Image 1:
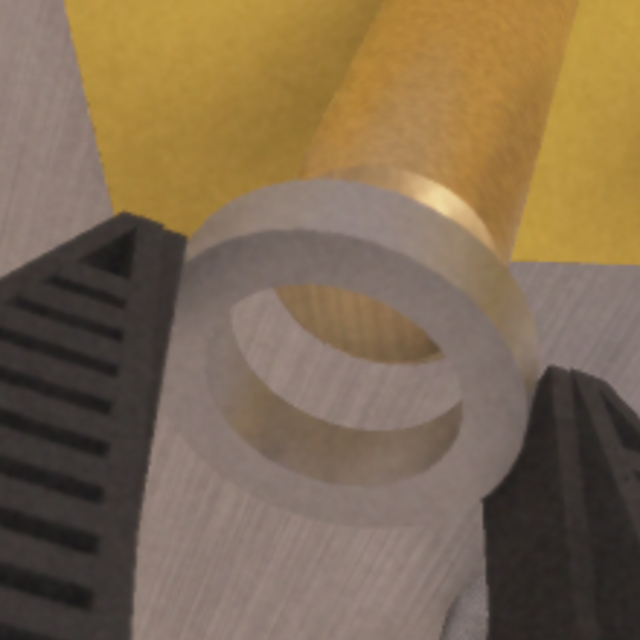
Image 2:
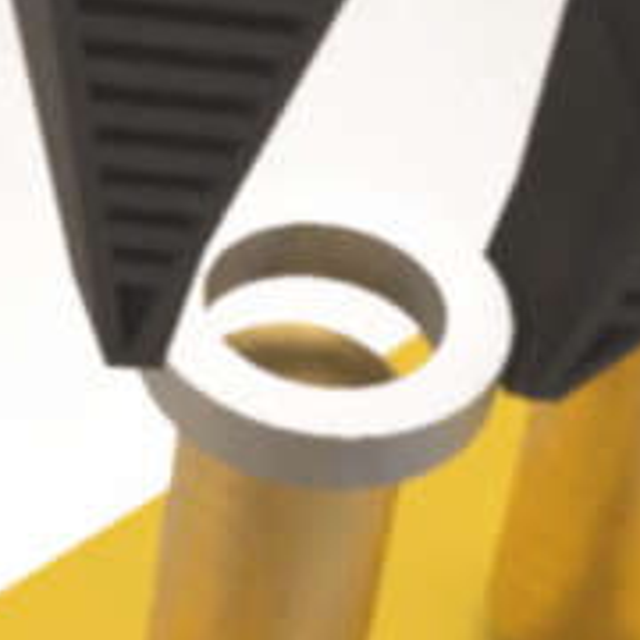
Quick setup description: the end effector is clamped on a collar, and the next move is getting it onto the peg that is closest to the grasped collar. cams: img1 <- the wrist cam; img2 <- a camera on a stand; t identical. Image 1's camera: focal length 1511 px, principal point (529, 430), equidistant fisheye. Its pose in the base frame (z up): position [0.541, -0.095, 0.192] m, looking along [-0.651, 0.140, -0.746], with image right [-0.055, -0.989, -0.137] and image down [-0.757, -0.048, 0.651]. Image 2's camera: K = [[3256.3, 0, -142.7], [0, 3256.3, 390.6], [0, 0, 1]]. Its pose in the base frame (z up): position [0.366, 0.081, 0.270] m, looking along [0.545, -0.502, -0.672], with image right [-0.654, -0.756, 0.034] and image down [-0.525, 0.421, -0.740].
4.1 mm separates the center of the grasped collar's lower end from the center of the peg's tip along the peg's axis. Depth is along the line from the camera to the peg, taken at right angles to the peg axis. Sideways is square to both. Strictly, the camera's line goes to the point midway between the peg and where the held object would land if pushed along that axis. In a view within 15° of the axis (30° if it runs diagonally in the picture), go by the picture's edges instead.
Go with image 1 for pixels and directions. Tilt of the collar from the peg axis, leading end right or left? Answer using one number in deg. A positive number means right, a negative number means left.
0.5
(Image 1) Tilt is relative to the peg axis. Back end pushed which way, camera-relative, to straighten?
Toward the camera.
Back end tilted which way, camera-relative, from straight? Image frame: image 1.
Away from the camera.
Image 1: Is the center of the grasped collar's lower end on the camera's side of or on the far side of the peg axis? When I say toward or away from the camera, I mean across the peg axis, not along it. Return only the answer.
Far side
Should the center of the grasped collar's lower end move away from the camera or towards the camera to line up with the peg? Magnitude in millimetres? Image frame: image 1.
Towards, 2.1 mm
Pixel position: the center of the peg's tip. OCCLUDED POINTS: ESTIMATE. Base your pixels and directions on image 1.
(378, 281)
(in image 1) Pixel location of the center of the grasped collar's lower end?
(353, 335)
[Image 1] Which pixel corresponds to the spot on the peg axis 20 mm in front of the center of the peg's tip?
(310, 467)
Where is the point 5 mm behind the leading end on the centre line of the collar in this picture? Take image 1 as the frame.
(335, 381)
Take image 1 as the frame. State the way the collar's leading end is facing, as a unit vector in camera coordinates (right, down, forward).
[0.16, -0.68, 0.72]
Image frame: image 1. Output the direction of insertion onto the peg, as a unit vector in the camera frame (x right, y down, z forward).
[0.14, -0.65, 0.75]
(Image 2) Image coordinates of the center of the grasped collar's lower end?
(313, 362)
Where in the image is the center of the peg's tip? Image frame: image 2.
(299, 383)
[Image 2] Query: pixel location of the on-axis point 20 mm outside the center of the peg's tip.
(334, 177)
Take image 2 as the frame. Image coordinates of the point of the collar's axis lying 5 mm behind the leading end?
(323, 313)
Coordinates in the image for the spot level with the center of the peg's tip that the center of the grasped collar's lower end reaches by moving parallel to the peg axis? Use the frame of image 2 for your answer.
(306, 402)
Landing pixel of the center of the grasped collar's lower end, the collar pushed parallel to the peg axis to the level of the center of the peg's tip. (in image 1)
(365, 301)
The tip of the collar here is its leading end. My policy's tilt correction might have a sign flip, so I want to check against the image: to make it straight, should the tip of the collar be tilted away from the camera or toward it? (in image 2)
The tip should be tilted toward the camera.
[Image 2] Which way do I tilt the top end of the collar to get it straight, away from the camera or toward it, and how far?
Away from the camera, 2.3 degrees
